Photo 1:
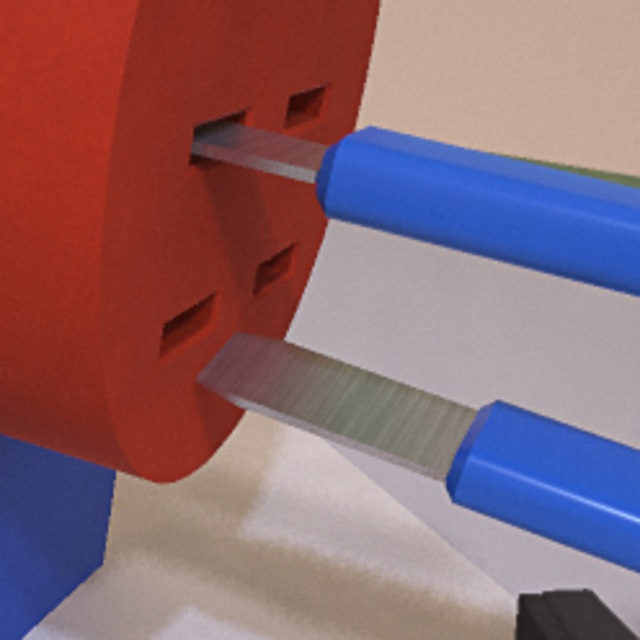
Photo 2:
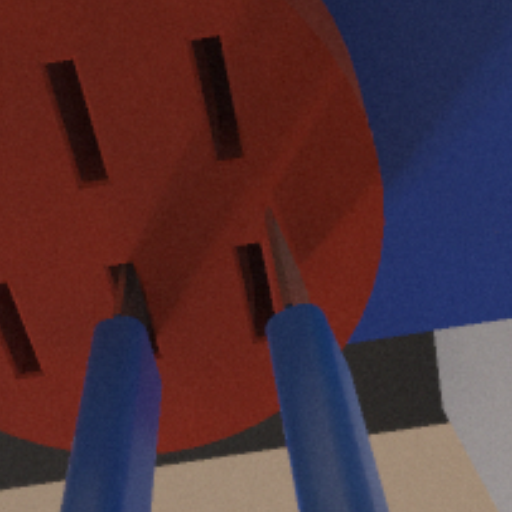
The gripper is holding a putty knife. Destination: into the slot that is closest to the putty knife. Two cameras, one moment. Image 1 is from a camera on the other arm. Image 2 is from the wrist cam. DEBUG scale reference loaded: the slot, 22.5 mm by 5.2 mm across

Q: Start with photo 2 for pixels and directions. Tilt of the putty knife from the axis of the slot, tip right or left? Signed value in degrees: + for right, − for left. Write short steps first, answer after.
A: Tip at (283, 240)
50 mm back along its center line: (314, 375)
If it were straight, that would be at (294, 377)
The difference has a component of 20.6 px right
At about 5.92 px/mm, that's 20.6 / 5.92 = 3.5 mm
Its rear end leans asin(3.5 / 50) = 4° that way, so its tip points left
Final answer: -4
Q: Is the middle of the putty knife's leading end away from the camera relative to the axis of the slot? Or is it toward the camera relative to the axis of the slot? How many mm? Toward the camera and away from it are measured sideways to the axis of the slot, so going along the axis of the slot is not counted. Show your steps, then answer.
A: Photo 2: tip at (283, 240), slot at (258, 293)
Photo 1: tip at (216, 355), slot at (191, 327)
Let g be the gap along the axis, d the offset away from photo 2's camera, and s the offset to the right in photo 2
s ≈ 5.8 mm
In photo 2 it looks -10.6 mm out along the axis: 0.49 g + 0.87 d - 0.02 s = -10.6
In photo 1 it looks 4.9 mm out along the axis: 0.95 g - 0.3 d + 0.06 s = 4.9
Solving: g = 0.8 mm, d = -12.5 mm
Final answer: Toward, 12.5 mm
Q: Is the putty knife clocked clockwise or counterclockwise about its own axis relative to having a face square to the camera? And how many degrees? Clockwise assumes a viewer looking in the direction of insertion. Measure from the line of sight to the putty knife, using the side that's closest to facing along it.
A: Counterclockwise, 11°
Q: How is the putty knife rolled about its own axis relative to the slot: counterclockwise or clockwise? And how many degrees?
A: Counterclockwise, 13°
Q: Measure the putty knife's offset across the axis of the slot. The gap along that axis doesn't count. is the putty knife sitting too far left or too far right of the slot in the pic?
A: too far right
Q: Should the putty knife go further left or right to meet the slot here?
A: left
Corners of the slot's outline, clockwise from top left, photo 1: (165, 328), (220, 293), (214, 326), (159, 363)
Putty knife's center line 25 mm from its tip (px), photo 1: (364, 409)
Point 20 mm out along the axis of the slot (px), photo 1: (319, 363)
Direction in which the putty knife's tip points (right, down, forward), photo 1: [-0.90, -0.37, 0.21]
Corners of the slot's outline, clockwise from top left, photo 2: (235, 247), (260, 243), (279, 336), (255, 340)
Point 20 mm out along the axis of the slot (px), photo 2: (260, 344)
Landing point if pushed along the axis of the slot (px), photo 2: (282, 238)
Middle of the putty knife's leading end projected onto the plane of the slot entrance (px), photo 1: (210, 354)
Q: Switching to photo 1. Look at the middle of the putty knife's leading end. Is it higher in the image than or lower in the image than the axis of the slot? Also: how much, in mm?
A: Lower, 3.1 mm
